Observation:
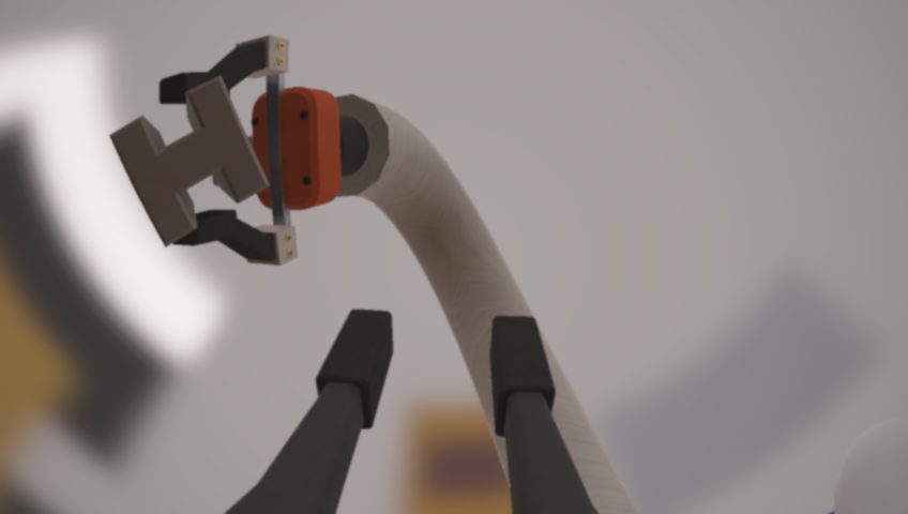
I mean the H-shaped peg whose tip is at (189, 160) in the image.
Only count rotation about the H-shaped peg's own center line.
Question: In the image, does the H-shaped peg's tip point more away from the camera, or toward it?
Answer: Toward

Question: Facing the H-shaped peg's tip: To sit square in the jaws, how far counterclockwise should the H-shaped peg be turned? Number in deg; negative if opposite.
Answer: -22

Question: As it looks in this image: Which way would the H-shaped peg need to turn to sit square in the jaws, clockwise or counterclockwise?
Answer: Clockwise

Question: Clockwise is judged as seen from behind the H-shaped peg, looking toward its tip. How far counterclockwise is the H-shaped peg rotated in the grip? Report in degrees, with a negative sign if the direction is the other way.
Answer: -22

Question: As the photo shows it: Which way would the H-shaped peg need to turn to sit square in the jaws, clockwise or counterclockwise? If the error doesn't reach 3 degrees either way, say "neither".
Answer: Clockwise
